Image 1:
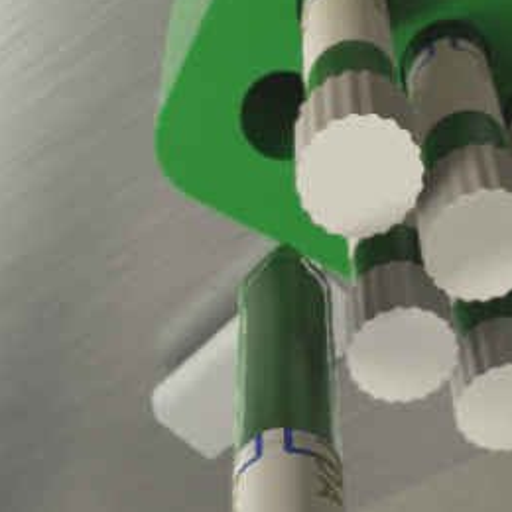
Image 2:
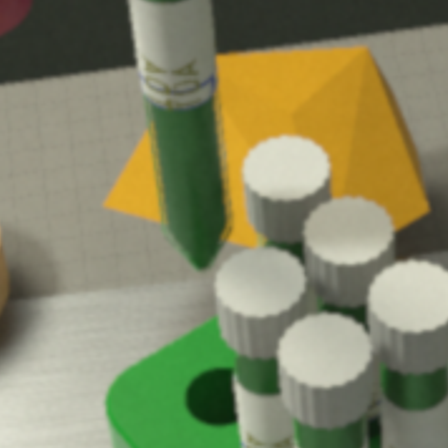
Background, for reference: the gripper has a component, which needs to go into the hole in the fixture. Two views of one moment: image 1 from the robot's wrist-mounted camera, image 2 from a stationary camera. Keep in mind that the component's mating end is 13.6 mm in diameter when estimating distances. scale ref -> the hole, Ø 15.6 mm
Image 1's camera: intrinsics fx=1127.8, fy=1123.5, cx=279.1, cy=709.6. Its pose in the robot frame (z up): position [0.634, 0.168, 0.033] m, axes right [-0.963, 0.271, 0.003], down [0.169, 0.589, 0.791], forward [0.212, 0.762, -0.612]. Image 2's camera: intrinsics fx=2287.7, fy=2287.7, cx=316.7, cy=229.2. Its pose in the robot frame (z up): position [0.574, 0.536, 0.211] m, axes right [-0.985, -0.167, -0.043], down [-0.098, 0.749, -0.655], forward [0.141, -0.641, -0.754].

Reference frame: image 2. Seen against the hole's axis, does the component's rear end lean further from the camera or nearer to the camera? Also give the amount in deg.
0.0°
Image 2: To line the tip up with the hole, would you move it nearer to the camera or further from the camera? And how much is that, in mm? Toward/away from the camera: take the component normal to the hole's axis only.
further, 0.7 mm
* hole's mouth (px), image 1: (283, 116)
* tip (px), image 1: (285, 253)
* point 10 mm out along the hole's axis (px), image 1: (284, 144)
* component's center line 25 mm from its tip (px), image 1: (286, 349)
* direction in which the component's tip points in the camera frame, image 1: [0.00, -0.79, 0.61]
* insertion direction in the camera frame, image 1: [0.00, -0.79, 0.61]
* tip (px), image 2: (202, 266)
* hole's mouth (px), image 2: (221, 396)
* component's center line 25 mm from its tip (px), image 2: (192, 180)
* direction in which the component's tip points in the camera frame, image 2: [0.04, 0.66, 0.75]
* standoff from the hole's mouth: 43.4 mm
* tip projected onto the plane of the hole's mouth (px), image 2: (219, 399)
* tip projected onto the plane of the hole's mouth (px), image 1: (283, 121)
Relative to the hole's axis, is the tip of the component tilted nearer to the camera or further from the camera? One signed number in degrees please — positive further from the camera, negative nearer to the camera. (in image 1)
0.0
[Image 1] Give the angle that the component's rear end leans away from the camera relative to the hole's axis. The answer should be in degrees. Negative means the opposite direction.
0.0
